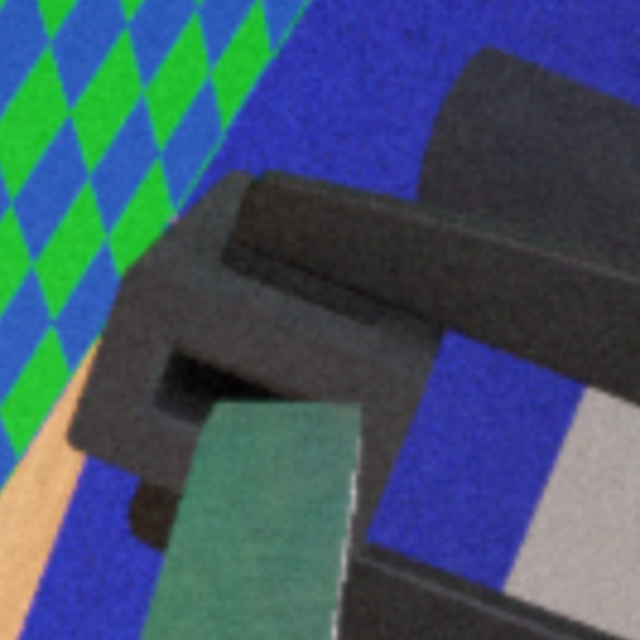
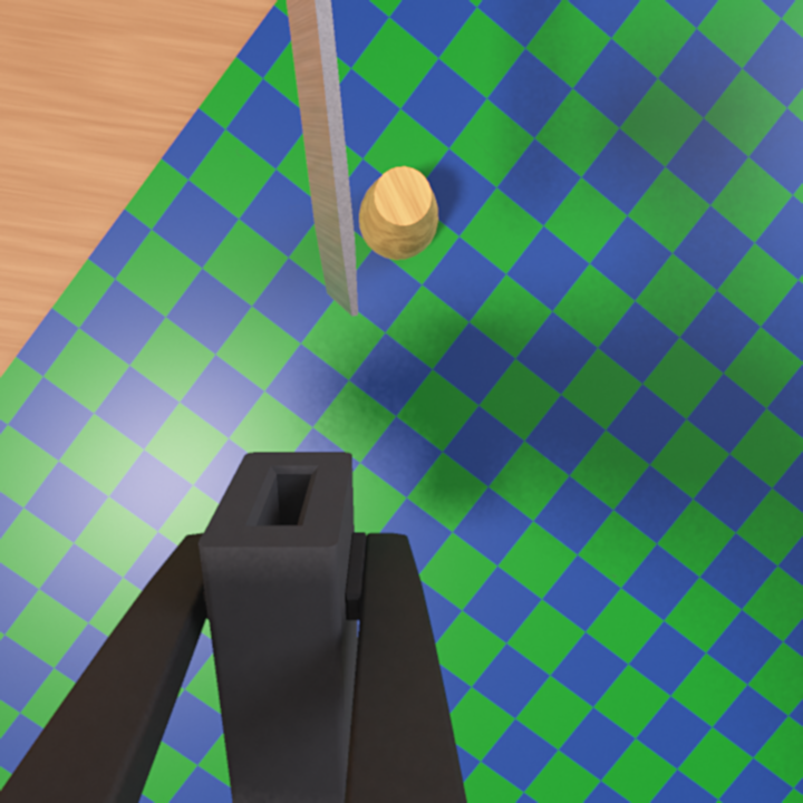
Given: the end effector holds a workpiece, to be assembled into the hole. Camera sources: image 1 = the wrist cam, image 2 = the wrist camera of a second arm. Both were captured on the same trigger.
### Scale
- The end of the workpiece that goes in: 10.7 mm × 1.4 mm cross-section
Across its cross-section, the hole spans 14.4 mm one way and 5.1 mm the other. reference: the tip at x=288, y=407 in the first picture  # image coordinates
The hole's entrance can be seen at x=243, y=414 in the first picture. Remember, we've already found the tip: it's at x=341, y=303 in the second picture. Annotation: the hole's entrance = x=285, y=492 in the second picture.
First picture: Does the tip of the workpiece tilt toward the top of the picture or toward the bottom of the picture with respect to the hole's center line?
up

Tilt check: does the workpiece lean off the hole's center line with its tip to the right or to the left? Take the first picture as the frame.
left

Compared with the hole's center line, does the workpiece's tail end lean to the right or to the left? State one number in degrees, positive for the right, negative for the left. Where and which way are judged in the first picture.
3

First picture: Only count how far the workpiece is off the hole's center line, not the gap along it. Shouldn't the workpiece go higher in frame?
No

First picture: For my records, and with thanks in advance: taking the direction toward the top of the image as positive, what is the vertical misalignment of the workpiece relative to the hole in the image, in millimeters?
+6.5 mm

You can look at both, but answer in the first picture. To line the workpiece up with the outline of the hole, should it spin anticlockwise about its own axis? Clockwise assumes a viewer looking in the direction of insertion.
no

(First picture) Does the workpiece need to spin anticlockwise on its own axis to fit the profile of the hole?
no
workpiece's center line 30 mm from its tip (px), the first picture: x=255, y=564
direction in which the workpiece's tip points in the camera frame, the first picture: [0.00, -0.43, 0.90]
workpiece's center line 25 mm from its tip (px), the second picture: x=312, y=51
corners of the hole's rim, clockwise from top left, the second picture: x=275, y=468, x=311, y=468, x=296, y=521, x=254, y=521
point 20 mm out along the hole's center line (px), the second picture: x=274, y=347
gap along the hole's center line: 26.4 mm
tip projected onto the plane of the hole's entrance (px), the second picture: x=348, y=508
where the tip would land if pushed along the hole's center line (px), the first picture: x=330, y=334

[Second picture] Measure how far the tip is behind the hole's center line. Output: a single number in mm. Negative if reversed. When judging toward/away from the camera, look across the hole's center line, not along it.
-5.4
